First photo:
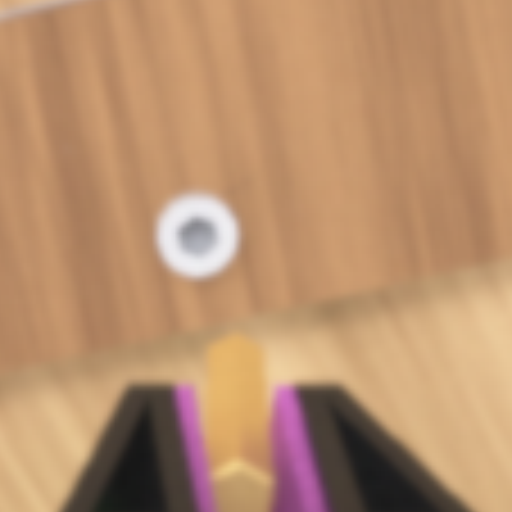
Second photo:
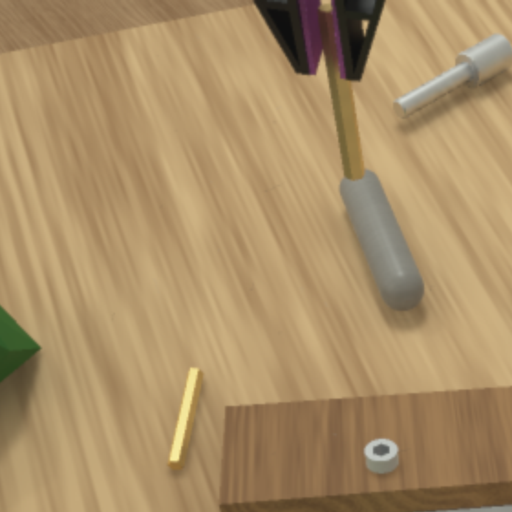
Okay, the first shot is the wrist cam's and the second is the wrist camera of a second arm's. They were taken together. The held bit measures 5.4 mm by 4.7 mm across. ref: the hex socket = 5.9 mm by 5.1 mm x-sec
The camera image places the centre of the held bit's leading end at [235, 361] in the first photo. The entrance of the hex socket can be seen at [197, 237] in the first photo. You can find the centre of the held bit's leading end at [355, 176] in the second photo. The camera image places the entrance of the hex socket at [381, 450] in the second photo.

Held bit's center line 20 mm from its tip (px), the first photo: [236, 420]
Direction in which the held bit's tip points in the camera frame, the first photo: [0.13, -0.28, 0.95]
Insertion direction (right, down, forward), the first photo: [0.06, -0.29, 0.96]
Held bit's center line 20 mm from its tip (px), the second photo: [342, 98]
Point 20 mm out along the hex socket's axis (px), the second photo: [376, 399]
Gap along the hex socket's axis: 0.0883 m
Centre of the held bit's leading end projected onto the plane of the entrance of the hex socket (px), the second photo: [380, 439]
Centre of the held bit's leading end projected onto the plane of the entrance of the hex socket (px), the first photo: [189, 201]
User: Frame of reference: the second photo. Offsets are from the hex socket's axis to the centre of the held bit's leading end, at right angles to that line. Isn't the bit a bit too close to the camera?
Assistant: No
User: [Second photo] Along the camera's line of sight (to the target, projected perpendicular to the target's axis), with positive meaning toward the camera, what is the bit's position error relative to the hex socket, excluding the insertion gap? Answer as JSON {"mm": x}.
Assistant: {"mm": -4.7}
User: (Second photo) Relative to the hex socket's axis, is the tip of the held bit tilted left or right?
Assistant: Right
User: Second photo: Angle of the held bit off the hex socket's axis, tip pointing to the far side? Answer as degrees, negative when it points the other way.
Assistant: -1.3
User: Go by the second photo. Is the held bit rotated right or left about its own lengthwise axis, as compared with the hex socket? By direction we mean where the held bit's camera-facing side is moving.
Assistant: Left
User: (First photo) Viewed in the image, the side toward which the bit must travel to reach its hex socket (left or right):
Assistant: Right
